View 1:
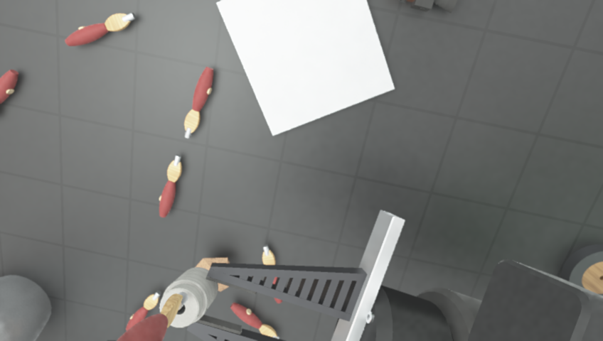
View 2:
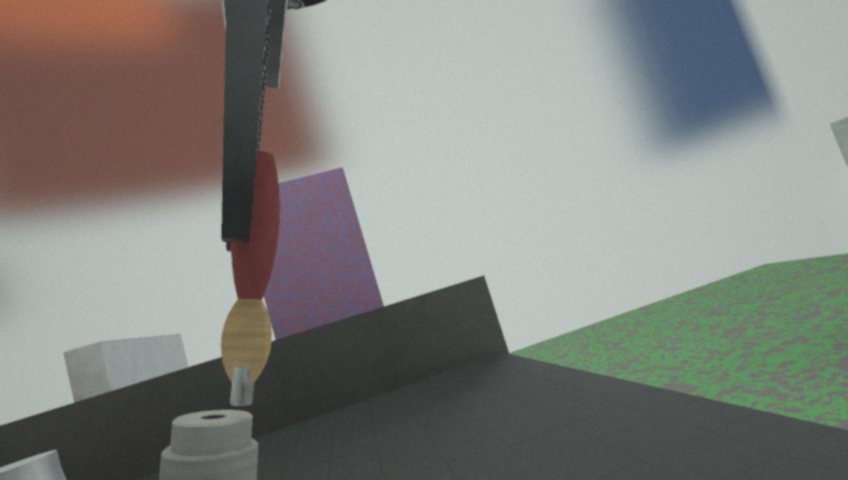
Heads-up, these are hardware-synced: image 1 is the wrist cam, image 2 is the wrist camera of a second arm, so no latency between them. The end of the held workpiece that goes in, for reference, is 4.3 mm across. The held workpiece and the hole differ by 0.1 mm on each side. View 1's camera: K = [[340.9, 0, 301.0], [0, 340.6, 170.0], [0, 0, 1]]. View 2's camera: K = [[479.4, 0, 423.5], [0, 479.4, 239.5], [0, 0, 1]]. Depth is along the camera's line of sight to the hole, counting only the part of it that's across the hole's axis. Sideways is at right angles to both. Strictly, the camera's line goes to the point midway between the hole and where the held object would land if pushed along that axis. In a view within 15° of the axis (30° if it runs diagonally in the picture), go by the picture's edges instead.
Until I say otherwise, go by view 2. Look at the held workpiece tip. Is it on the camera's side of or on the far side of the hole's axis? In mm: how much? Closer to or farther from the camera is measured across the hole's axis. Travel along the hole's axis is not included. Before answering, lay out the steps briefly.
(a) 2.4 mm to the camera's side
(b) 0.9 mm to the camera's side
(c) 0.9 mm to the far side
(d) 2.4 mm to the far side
View 2: tip at (241, 403), hole at (213, 416)
View 1: tip at (182, 297), hole at (179, 308)
Let g be the gap along the axis, d the offset away from view 2's camera, and s the offset to the right in view 2
s ≈ 5.2 mm
In view 2 it looks 2.2 mm out along the axis: 0.98 g + 0.18 d = 2.2
In view 1 it looks -1.8 mm across the axis (right is positive): -0.73 d - 0.69 s = -1.8
Solving: g = 2.7 mm, d = -2.4 mm
Final answer: a

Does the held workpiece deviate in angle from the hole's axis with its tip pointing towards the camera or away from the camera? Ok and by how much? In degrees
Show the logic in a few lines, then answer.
Tip at (241, 403)
50 mm back along its center line: (260, 172)
If it were straight, that would be at (254, 173)
The difference has a component of 2.3 px towards the camera
At about 1.24 px/mm, that's 2.3 / 1.24 = 1.9 mm
Its rear end leans asin(1.9 / 50) = 2° that way, so its tip points away from the camera
Final answer: away, 2 deg

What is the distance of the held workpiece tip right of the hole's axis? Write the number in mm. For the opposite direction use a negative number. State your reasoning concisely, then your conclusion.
Tip at (241, 403), hole at (213, 416)
Gap along the axis ≈ 2.7 mm
Pushed straight in, it lands at (240, 417)
Its miss has a component of 27.1 px right
Scale that way ≈ 5.17 px/mm
Offset = 27.1 / 5.17 = 5.2 mm
Final answer: 5.2

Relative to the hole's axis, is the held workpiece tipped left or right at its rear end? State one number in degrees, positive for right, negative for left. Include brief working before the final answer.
Tip at (241, 403)
50 mm back along its center line: (260, 172)
If it were straight, that would be at (254, 173)
The difference has a component of 5.6 px right
At about 4.72 px/mm, that's 5.6 / 4.72 = 1.2 mm
Its rear end leans asin(1.2 / 50) = 1° that way, so its tip points left
Final answer: 1
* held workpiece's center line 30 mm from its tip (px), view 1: (148, 333)
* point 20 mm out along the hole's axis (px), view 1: (156, 333)
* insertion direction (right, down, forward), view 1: [0.01, 0.00, 1.00]
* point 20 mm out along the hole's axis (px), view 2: (219, 320)
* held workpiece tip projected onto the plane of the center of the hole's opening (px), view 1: (185, 294)
